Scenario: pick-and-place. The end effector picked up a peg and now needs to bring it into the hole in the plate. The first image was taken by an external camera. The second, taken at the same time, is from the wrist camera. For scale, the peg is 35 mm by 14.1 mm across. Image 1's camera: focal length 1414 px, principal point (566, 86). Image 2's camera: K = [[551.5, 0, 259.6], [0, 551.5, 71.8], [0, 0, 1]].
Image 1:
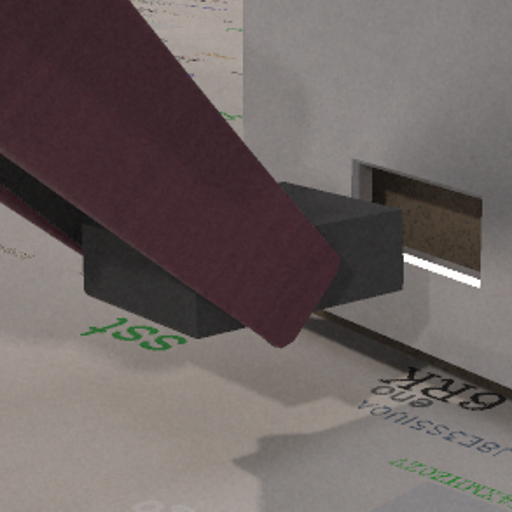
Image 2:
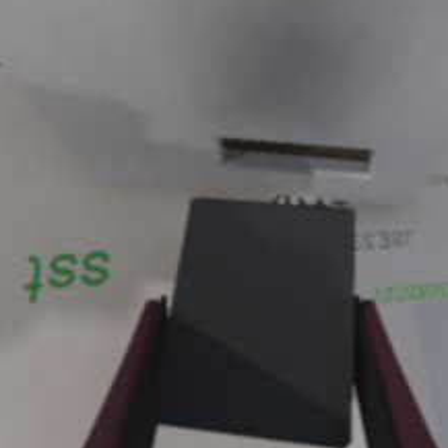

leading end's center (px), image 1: (346, 232)
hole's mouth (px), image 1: (413, 220)
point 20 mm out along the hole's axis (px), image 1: (323, 238)
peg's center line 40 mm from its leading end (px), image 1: (142, 272)
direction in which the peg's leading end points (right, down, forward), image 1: [0.70, -0.09, 0.71]
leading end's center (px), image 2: (274, 211)
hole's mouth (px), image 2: (294, 158)
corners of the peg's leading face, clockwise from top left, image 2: (197, 196), (349, 208), (347, 226), (207, 215)
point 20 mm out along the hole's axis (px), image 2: (287, 245)
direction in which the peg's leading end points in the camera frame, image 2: [0.11, -0.83, 0.54]
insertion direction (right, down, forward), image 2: [0.11, -0.84, 0.54]
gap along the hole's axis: 12.6 mm
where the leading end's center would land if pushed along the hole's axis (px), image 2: (279, 159)
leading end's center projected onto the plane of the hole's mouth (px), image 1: (401, 221)

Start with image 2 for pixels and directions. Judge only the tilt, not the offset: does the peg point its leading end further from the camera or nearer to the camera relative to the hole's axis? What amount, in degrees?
0°

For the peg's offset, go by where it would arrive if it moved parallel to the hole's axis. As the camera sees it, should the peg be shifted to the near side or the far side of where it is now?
the near side

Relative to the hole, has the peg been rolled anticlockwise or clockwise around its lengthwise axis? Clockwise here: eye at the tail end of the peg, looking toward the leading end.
anticlockwise

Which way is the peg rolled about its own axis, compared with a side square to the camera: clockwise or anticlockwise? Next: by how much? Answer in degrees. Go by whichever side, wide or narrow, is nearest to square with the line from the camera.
anticlockwise, 6°

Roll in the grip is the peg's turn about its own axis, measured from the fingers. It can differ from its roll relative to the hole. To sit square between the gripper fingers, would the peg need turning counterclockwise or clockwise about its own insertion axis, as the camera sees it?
Clockwise

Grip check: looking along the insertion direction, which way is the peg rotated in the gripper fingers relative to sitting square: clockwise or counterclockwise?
Counterclockwise
